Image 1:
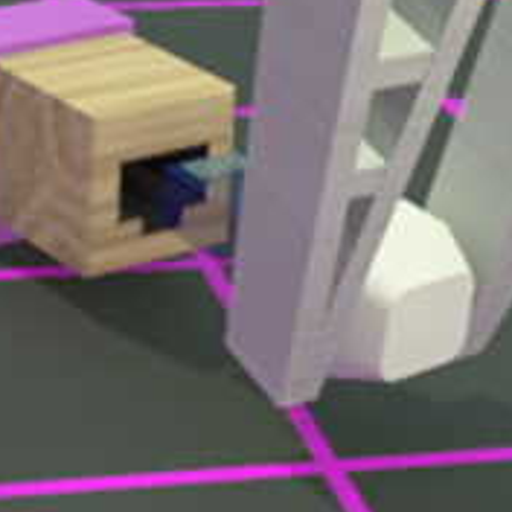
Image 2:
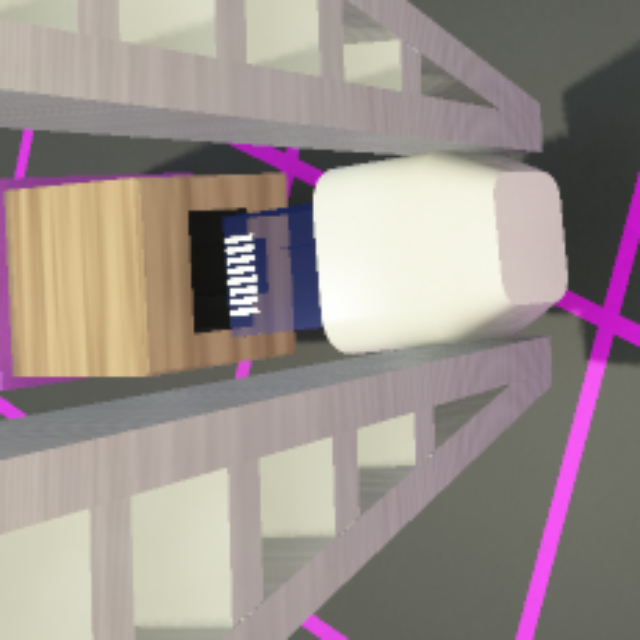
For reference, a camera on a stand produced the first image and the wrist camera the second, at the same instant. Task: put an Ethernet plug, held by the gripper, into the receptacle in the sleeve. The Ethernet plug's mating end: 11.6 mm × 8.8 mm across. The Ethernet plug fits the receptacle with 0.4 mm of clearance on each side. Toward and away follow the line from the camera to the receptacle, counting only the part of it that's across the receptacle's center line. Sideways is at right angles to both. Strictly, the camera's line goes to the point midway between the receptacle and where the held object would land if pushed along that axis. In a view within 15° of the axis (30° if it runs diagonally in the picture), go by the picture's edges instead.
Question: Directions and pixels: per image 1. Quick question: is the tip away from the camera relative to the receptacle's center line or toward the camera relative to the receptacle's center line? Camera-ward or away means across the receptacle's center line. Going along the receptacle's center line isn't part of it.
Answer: toward

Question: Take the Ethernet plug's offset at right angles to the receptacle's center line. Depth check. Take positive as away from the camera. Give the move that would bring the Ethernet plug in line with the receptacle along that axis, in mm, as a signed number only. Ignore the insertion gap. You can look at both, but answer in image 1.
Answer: +2
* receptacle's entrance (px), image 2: (221, 269)
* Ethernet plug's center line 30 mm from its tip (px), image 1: (399, 308)
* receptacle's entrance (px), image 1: (163, 182)
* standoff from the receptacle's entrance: 8 mm
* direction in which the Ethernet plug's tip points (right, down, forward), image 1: [-0.60, -0.30, 0.74]

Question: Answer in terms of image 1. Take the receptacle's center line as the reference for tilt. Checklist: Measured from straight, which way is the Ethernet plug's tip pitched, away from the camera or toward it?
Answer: The tip is pitched 5.8° toward the camera.

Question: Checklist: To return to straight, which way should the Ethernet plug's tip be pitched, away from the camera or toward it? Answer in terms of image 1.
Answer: The tip should be pitched 5.8° away from the camera.
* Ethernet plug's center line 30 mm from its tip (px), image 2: (497, 241)
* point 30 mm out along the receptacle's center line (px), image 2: (437, 259)

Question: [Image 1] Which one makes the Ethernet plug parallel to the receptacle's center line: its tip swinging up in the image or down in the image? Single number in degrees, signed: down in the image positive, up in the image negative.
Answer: 2.0

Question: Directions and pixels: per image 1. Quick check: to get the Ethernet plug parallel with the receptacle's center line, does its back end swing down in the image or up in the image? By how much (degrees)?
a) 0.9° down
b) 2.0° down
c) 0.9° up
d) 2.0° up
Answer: d
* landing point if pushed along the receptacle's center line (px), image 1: (159, 161)
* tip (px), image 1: (201, 184)
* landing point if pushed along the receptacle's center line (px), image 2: (199, 278)
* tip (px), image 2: (250, 275)
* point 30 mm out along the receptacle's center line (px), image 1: (340, 283)
